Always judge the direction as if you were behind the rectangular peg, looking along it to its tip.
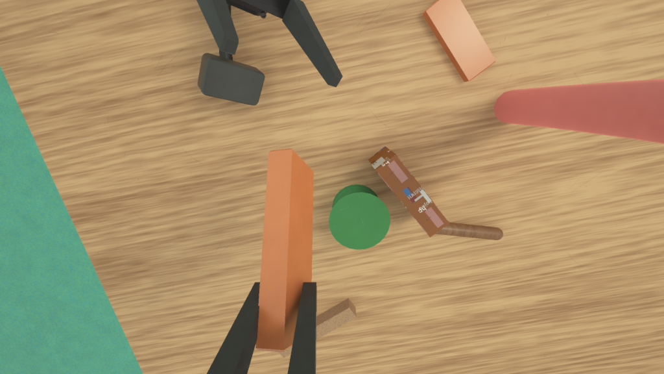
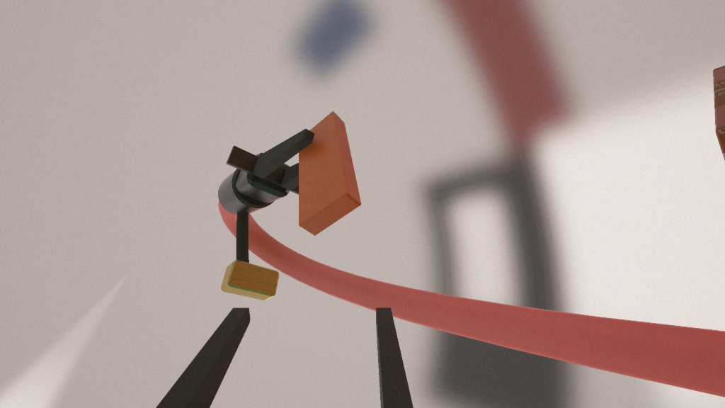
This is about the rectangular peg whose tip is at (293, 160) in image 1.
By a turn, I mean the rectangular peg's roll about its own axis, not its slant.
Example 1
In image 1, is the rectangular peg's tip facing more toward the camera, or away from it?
Away

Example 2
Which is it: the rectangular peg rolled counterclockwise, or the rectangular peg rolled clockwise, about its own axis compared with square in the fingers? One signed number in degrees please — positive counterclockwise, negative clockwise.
+14.5
